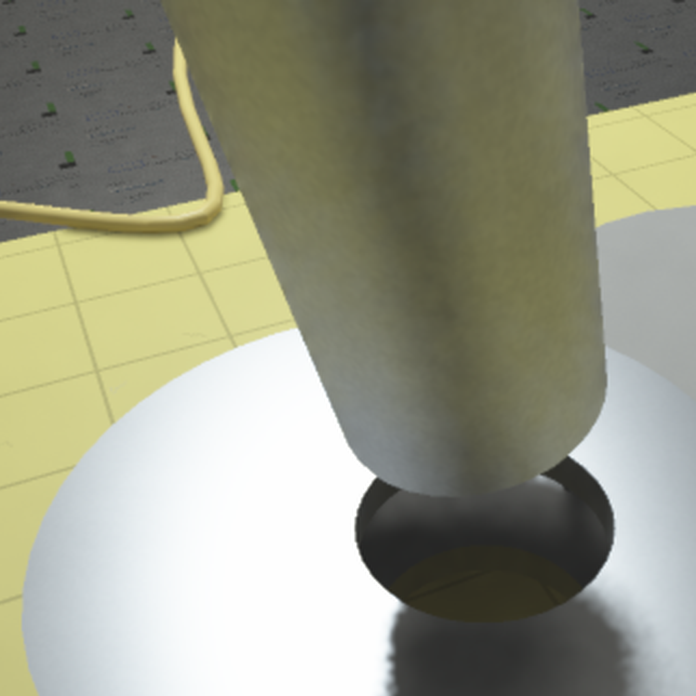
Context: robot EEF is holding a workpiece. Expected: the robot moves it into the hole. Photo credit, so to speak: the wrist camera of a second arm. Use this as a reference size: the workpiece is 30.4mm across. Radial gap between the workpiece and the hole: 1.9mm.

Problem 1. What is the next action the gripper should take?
Swing the workpiece's tail end 9° to the right and 7° further from the camera, pivoting on its lower end. Shift the workpiece 1.4 mm to the right and 1.8 mm further from the camera. Then push it straight in.
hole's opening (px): [484, 519]
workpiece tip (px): [471, 389]
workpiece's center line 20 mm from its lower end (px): [435, 242]
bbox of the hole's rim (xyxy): [353, 434, 615, 622]
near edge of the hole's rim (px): [486, 623]
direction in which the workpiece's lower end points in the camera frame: [0.16, 0.59, 0.79]
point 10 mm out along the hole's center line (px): [483, 463]
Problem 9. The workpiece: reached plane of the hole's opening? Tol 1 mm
no
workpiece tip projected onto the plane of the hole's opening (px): [473, 529]
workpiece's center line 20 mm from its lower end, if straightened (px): [467, 225]
